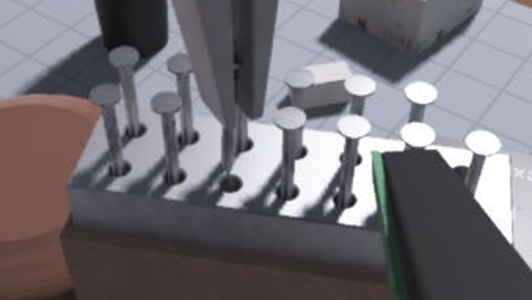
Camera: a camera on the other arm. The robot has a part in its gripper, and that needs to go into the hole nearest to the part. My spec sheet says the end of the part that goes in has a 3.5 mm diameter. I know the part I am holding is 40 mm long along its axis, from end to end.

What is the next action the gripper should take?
Tilt the part's upper end 2 degrees to the left, pivoting on its tip. Shift the part 1 mm toward the viewer. Then guide it straight in.

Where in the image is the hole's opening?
(230,183)

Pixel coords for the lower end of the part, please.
(227,176)

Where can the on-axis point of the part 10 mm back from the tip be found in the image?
(228,149)

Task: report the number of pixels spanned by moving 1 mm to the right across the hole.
3.7

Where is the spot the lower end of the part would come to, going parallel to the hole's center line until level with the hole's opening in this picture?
(227,180)
